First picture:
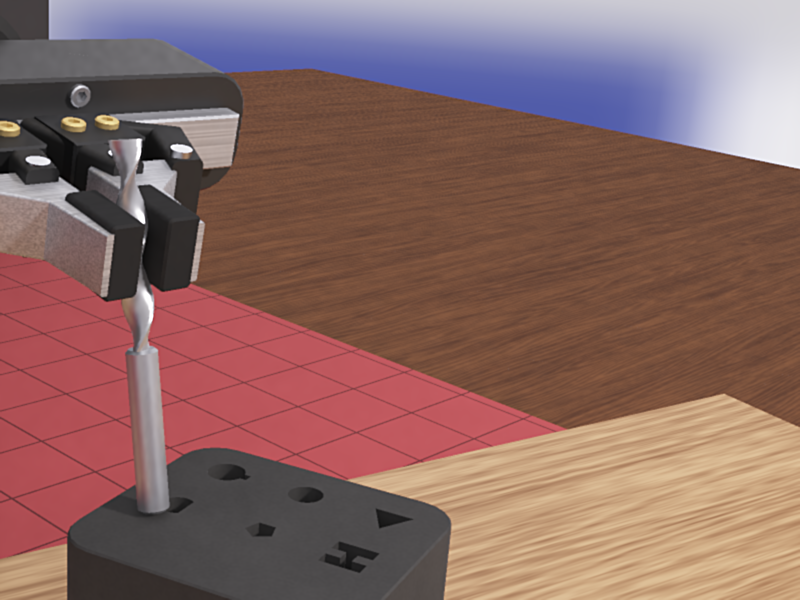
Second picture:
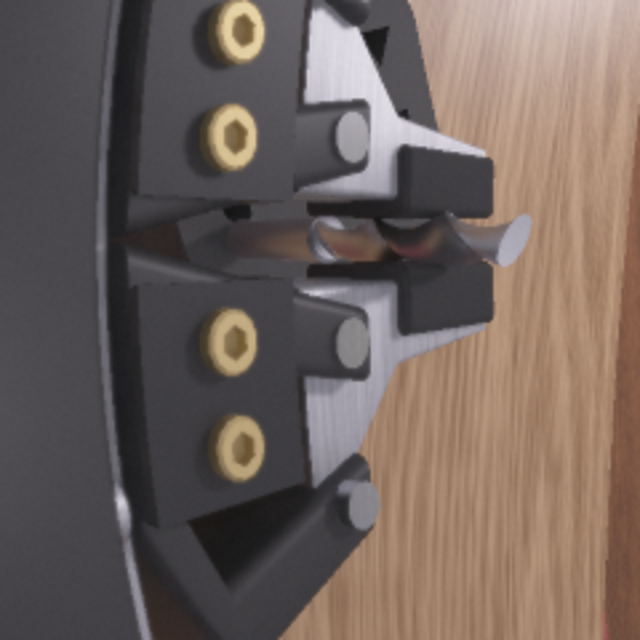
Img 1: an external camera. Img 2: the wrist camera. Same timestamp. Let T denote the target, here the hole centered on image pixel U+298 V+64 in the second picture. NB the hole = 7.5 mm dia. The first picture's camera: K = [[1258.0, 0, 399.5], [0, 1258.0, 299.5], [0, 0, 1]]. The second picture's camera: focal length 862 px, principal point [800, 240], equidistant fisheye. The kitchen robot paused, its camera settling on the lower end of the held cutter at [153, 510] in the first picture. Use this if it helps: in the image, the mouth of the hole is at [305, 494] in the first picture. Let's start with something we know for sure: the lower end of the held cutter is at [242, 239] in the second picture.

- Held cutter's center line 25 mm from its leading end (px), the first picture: [144, 387]
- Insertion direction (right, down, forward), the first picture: [-0.08, 0.95, 0.30]
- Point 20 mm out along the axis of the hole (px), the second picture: [369, 47]
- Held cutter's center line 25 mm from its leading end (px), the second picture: [305, 239]
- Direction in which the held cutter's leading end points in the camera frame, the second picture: [-0.85, 0.00, 0.52]
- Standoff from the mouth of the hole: 0.8 mm
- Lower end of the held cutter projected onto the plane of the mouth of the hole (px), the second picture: [240, 239]
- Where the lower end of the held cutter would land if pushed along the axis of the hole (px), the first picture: [153, 513]
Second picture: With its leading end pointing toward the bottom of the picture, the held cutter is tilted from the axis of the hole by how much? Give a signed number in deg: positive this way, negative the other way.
2
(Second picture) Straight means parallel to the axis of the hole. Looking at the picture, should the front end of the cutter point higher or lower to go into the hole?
higher
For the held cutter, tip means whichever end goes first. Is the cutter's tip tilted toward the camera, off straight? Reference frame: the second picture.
No.
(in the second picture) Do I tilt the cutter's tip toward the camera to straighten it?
Yes.
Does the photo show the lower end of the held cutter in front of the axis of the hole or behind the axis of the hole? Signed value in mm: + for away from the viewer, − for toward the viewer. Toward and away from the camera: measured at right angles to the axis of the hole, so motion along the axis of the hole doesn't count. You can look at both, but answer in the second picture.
-16.2
